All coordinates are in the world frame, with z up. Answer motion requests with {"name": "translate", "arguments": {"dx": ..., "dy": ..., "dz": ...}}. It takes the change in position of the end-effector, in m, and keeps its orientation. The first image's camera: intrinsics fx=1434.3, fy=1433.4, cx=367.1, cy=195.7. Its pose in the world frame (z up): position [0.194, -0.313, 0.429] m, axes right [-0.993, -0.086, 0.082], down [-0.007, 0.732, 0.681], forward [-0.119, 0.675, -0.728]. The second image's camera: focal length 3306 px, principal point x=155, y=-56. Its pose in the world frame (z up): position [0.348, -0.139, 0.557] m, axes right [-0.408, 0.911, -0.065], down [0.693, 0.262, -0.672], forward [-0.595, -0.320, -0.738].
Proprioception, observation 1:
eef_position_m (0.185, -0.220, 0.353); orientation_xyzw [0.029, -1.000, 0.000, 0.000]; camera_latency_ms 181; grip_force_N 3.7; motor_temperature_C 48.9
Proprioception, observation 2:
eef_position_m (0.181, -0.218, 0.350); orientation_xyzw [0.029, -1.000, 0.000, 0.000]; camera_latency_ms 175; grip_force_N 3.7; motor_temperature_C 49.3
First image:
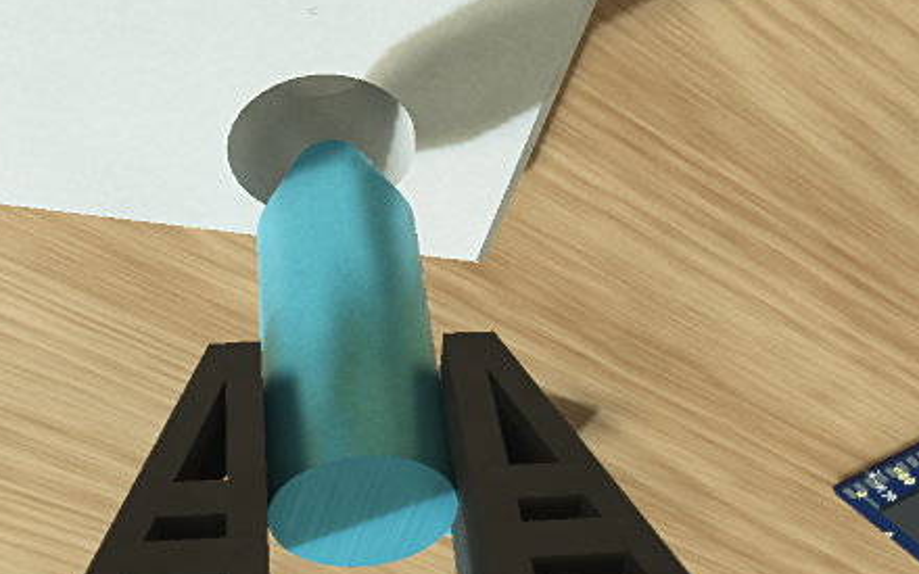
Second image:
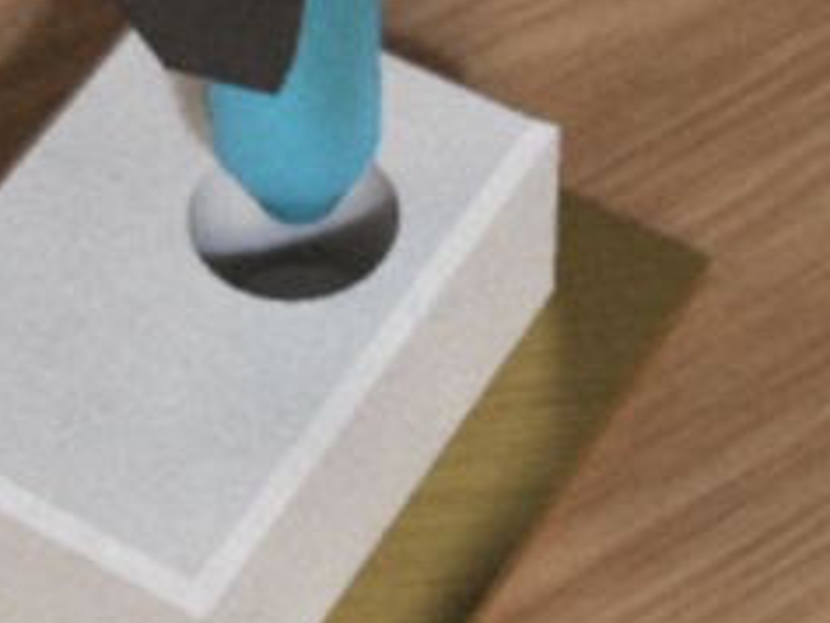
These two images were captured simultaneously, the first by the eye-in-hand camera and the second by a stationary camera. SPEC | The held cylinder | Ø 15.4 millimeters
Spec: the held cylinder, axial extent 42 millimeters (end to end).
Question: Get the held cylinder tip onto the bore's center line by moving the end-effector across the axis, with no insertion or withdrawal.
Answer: {"name": "translate", "arguments": {"dx": 0.001, "dy": 0.000, "dz": 0.000}}
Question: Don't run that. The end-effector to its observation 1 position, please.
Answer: {"name": "translate", "arguments": {"dx": 0.004, "dy": -0.002, "dz": 0.003}}
